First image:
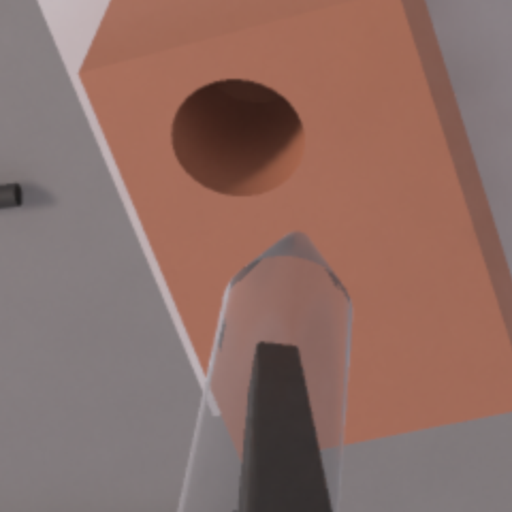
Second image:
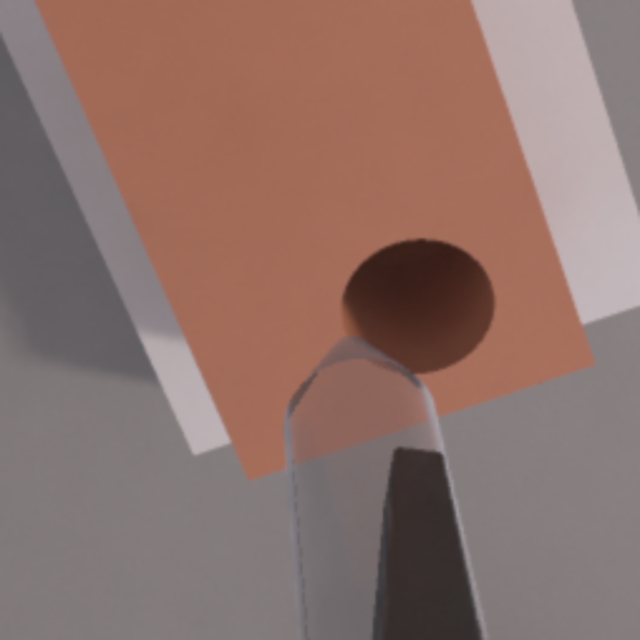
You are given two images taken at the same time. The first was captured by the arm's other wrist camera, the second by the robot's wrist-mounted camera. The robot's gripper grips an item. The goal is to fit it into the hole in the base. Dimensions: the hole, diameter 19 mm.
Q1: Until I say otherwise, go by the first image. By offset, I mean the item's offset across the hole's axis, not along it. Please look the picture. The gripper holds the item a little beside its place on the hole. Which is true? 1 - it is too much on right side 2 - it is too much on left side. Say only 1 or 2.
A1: 1
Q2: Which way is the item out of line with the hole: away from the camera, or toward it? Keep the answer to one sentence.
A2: It is out of line away from the camera.
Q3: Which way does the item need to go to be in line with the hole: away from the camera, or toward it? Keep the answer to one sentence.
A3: It needs to go toward the camera.
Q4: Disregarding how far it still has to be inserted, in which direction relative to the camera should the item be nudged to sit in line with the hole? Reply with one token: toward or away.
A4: toward
